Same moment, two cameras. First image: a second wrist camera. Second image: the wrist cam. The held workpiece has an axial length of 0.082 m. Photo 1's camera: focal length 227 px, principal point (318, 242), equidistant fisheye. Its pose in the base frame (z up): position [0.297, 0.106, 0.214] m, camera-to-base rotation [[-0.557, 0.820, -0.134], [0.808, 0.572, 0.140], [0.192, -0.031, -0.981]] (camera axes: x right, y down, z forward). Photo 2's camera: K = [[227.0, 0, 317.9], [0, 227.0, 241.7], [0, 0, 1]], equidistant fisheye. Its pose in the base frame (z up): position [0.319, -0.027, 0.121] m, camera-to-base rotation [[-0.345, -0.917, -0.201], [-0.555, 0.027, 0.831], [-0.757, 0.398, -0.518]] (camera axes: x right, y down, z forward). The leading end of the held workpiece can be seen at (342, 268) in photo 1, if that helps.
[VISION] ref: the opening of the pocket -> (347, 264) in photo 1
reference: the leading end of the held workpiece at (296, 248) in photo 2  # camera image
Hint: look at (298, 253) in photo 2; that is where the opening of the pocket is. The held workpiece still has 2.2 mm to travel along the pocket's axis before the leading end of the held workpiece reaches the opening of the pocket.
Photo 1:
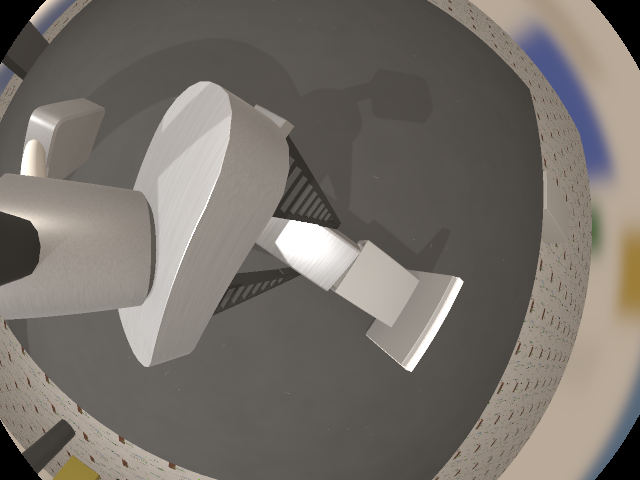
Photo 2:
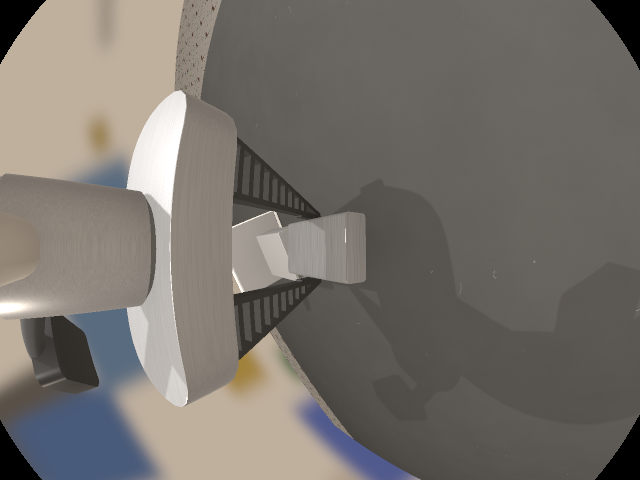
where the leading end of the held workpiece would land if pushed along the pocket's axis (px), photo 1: (344, 269)

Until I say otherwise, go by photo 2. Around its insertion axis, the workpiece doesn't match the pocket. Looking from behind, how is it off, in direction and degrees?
Clockwise by 24°

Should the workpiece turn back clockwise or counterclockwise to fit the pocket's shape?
counterclockwise
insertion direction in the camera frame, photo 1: [0.81, 0.57, 0.14]
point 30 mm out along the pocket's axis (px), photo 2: (315, 253)
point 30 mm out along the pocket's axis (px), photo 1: (319, 244)

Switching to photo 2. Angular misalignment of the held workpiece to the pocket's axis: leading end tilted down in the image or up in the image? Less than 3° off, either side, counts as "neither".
neither
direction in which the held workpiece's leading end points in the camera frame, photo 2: [-0.56, 0.03, 0.83]
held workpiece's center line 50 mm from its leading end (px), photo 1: (294, 234)
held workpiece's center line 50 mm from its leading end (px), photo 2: (327, 248)
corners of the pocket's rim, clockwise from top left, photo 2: (281, 234), (297, 226), (314, 270), (299, 279)
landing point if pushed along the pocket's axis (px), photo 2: (295, 248)
